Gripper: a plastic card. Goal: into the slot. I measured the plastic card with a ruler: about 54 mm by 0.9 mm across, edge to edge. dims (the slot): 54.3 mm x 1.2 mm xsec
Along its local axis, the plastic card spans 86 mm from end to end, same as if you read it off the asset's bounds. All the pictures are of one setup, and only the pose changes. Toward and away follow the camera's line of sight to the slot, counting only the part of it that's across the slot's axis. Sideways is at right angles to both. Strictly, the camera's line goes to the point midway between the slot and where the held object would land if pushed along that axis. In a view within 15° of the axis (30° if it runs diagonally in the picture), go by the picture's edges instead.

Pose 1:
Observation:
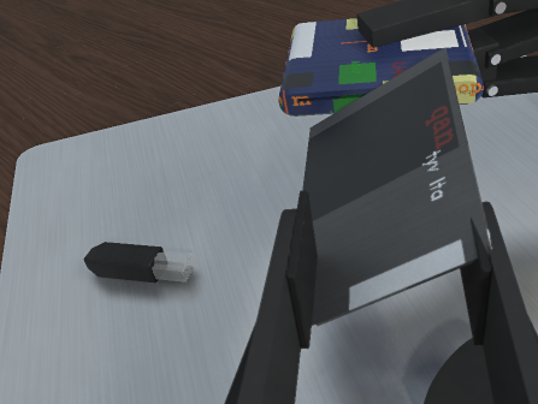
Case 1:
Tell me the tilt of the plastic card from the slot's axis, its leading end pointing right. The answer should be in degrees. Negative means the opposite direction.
0
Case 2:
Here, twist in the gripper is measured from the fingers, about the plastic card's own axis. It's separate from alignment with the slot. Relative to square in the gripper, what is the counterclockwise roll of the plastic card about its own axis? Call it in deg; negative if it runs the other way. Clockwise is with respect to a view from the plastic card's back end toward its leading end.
32
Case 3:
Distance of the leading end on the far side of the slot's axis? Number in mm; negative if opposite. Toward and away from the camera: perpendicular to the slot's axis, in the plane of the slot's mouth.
-5
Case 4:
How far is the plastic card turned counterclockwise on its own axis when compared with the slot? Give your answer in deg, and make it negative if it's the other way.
30
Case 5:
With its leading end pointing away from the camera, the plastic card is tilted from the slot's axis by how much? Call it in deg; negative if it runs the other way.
0
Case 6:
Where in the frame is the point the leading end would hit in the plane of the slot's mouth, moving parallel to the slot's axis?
(374,82)

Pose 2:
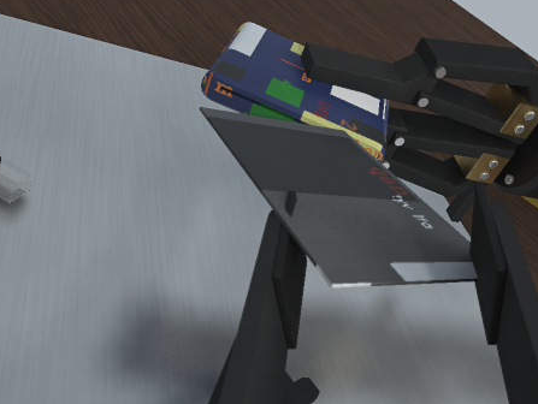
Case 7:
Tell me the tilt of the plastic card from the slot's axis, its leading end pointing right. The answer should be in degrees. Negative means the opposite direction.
-31
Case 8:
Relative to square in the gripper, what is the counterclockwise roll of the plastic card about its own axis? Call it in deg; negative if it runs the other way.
-28
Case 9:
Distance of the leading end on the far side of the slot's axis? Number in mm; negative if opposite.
-7
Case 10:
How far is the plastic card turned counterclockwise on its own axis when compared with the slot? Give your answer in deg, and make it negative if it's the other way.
0
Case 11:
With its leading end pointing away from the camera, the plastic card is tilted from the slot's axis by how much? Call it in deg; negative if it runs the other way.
15
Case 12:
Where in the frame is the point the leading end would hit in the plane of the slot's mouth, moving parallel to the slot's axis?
(286,98)

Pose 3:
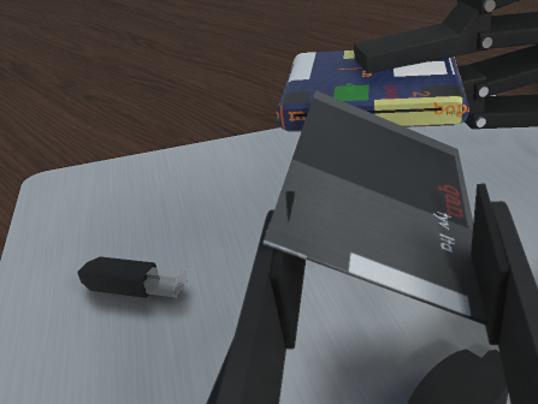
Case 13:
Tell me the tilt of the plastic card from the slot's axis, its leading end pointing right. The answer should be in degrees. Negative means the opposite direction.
2
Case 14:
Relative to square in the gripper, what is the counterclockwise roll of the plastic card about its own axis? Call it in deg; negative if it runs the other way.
-26
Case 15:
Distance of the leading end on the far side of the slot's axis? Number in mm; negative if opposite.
-3
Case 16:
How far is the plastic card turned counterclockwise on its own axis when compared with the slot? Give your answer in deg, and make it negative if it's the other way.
-26
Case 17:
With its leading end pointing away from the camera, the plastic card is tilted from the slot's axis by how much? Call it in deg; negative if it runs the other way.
4
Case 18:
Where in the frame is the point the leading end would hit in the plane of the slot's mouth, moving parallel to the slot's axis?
(387,105)

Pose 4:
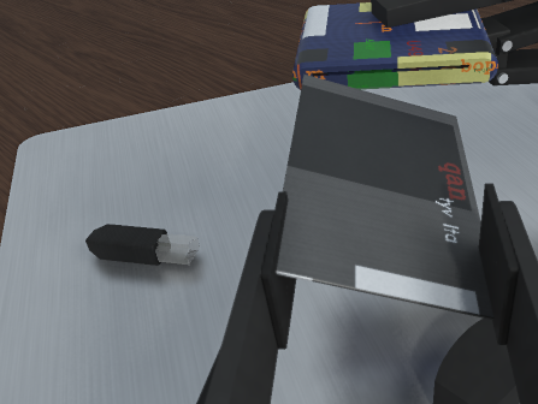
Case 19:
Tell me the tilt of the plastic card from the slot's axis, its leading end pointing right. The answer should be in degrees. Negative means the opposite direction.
0
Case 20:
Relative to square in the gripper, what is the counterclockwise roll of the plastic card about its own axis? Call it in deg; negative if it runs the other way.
-21
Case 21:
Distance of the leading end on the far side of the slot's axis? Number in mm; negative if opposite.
4
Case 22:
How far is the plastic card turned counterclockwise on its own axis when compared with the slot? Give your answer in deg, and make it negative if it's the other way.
-21
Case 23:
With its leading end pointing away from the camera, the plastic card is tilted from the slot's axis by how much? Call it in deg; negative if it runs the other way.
0
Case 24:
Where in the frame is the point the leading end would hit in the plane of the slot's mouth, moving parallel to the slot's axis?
(380,81)

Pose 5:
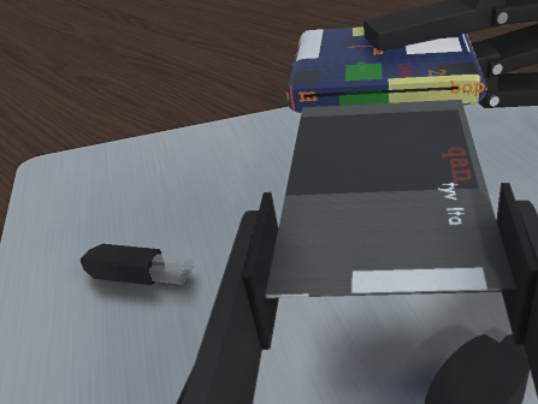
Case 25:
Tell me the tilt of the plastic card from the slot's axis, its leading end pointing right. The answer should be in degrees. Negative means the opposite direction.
0
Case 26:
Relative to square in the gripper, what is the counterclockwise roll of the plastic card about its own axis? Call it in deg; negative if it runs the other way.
0
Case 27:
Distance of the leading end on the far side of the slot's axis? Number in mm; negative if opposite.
0
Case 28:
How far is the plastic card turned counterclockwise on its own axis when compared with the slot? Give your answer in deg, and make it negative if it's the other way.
0
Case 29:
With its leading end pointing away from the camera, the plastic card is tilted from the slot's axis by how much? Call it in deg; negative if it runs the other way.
0
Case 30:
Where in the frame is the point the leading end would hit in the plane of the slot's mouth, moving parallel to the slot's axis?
(380,92)

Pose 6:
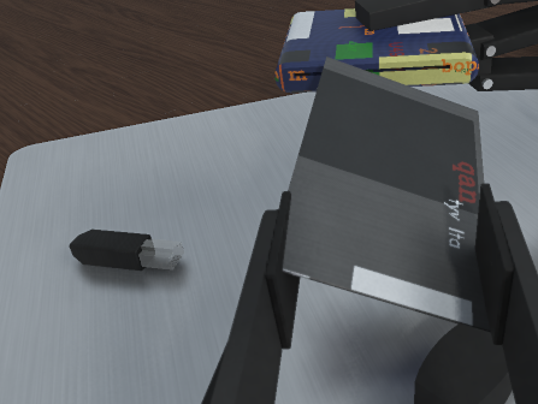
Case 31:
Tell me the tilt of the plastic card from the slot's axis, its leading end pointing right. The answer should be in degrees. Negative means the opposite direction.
6
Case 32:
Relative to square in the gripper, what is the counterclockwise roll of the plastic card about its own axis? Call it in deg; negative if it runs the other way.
-23
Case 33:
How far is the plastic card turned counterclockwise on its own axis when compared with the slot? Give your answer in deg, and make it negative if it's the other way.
-23
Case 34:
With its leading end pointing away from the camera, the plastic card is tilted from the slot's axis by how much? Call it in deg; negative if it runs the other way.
-6
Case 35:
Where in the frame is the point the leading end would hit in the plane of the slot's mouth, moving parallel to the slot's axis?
(401,70)

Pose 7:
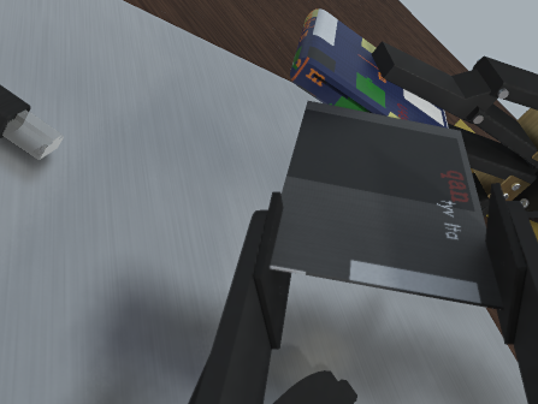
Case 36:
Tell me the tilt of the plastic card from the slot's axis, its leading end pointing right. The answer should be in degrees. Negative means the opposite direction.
1
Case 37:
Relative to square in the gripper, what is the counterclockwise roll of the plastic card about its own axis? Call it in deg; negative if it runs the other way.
-15
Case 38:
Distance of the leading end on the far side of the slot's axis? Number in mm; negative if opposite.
-3
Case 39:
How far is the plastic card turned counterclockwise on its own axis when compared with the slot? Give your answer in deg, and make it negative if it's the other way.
26
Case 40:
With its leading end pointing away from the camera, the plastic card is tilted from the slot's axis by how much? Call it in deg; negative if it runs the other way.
3
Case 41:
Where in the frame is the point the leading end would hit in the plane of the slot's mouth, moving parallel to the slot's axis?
(384,110)

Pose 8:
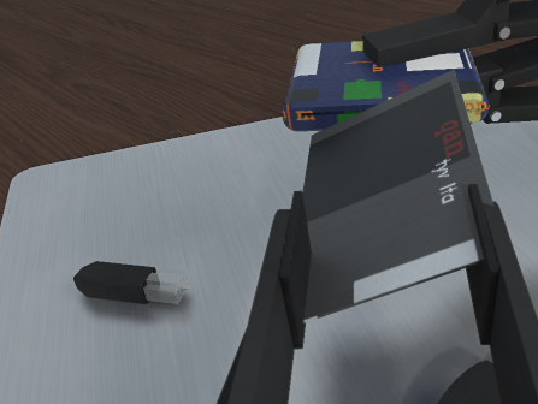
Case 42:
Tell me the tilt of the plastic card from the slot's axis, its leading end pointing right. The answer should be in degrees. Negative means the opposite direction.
0
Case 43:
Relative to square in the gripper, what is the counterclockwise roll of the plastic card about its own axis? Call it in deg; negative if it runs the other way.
25
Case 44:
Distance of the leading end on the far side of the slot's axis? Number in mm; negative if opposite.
-3
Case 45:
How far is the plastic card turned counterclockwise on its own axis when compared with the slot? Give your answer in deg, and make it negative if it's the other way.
25
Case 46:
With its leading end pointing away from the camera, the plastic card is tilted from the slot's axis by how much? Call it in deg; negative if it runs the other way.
0
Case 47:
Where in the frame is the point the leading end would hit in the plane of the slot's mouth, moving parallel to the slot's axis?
(380,103)
